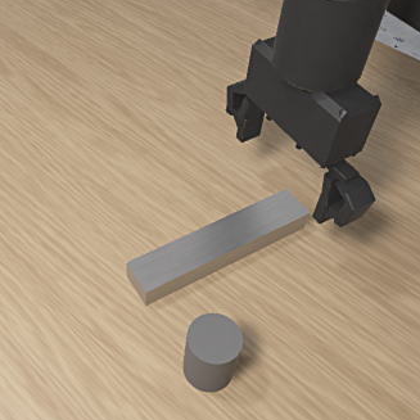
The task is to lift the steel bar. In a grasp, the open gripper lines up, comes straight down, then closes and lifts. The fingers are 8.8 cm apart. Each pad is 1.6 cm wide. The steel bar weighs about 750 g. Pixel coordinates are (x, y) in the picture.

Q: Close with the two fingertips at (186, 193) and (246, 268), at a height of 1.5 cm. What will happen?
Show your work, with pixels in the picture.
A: Way in: clear.
The fingers overlap it by 0.5 cm from their tips.
Width at the pads: 3.0 cm
Once gripped, the pads press on it head-on.
Weight: about 750 g
Center of mass: (219, 244), 0.3 cm horizontally from the middle of where it's gripped
The pads can hold that.
Answer: It's held firmly, and lifts cleanly.
